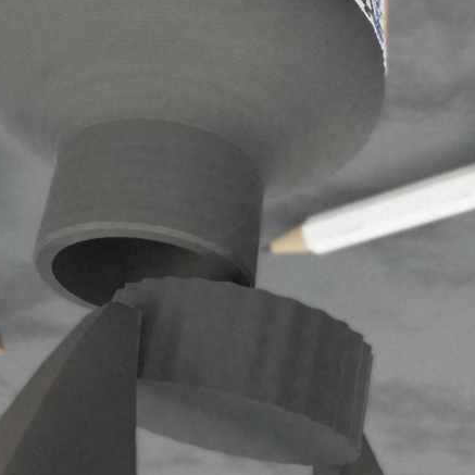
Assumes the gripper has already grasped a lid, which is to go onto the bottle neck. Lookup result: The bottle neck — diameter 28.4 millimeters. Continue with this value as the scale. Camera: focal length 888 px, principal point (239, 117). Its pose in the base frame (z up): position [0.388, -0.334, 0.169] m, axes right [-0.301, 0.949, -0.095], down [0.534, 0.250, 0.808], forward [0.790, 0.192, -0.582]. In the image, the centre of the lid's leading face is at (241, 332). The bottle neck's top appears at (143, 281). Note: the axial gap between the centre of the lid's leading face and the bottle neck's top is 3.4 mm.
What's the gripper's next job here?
Tilt the lid's rear end 6.3° right and 4.9° toward the camera, pivoting on its leading end. Move the lid 13.2 mm left and 4.0 mm toward the camera. Then slide it straight on.
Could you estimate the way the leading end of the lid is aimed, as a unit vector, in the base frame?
[-0.11, 0.09, -0.99]
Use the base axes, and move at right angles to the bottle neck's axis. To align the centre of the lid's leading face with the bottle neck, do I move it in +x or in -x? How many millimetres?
1.2 mm -x
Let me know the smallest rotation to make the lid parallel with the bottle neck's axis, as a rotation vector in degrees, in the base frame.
[-5, -6, 0]
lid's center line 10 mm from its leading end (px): (224, 410)
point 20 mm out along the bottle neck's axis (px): (115, 442)
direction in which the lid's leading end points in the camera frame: [0.21, -0.83, 0.51]
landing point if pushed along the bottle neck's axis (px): (243, 307)
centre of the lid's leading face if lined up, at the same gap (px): (138, 306)
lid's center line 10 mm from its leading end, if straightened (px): (233, 409)
